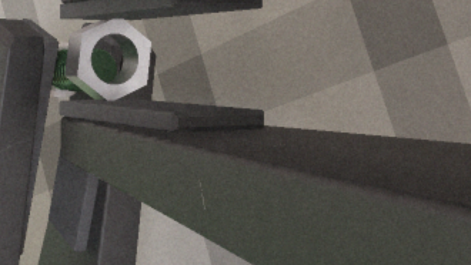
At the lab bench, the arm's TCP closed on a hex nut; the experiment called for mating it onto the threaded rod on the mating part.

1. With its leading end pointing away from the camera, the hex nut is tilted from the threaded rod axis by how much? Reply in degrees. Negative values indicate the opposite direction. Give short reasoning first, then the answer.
Leading end at (100, 59)
10 mm back along its center line: (130, 59)
If it were straight, that would be at (137, 59)
The difference has a component of 7.2 px toward the camera
At about 7.08 px/mm, that's 7.2 / 7.08 = 1.0 mm
Its back end leans asin(1.0 / 10) = 6° that way, so its leading end points away from the camera
Answer: 6
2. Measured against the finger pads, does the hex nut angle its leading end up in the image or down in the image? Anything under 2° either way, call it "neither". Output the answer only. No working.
neither
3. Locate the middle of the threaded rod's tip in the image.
(98, 70)
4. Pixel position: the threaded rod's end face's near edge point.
(79, 70)
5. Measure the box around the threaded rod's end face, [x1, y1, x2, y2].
[79, 49, 117, 92]
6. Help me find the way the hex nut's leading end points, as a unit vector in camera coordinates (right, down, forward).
[-0.40, 0.05, 0.91]
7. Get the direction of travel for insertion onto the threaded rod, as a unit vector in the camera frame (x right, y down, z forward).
[-0.50, 0.05, 0.87]
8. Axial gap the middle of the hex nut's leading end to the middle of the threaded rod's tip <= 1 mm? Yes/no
yes
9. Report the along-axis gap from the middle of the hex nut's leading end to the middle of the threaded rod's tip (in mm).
0.6 mm
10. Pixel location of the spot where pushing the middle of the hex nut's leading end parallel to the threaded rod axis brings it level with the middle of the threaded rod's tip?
(98, 59)
